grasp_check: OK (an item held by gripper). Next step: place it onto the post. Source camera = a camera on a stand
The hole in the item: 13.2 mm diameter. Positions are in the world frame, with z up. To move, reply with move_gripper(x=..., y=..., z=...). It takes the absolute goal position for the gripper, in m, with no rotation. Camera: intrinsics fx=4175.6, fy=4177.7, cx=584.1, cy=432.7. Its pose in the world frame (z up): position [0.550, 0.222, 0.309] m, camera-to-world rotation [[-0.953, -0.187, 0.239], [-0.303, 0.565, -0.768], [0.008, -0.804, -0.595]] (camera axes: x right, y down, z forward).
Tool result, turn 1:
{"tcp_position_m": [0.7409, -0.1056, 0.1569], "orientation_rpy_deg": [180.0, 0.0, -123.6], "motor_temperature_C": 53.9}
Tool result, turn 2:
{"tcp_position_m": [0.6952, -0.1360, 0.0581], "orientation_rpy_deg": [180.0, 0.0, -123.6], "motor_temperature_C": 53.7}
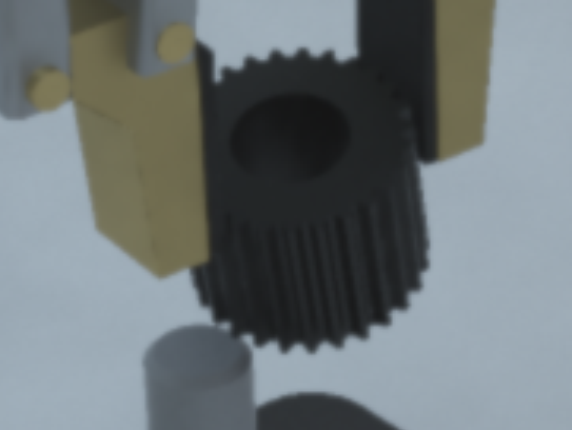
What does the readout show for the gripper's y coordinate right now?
-0.1360
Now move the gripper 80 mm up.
move_gripper(x=0.6952, y=-0.1360, z=0.1381)
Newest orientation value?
[180.0, 0.0, -123.6]
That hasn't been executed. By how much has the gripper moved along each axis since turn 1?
[-0.0457, -0.0304, -0.0988]
